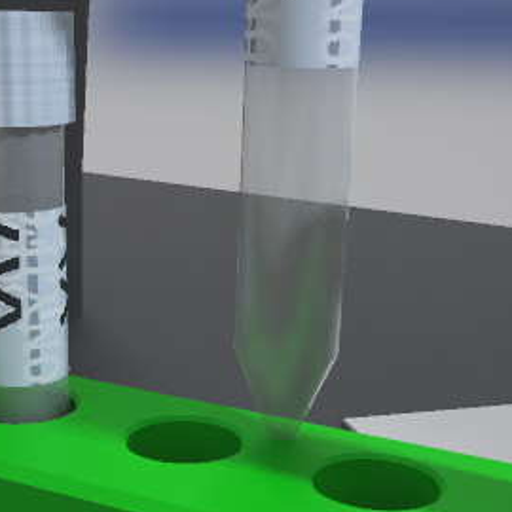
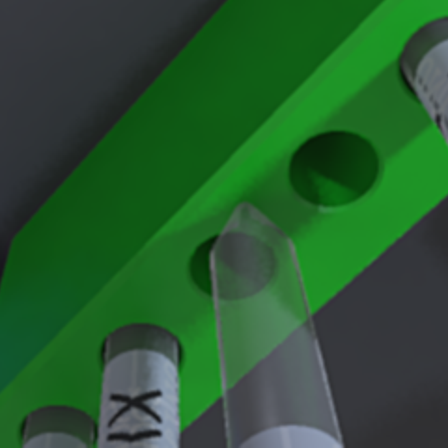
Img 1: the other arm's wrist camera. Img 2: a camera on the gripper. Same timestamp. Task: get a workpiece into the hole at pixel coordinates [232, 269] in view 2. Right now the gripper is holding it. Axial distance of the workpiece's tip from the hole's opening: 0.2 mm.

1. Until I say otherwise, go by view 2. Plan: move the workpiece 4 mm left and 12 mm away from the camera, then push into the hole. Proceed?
Yes. It's already straight, so go ahead.
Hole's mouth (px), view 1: [184, 437]
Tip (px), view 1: [281, 435]
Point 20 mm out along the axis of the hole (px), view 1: [186, 292]
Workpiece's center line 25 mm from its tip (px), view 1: [291, 252]
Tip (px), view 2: [244, 210]
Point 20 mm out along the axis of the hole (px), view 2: [243, 359]
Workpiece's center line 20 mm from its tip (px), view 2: [259, 294]
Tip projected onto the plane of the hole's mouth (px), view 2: [244, 210]
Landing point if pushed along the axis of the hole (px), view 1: [281, 437]
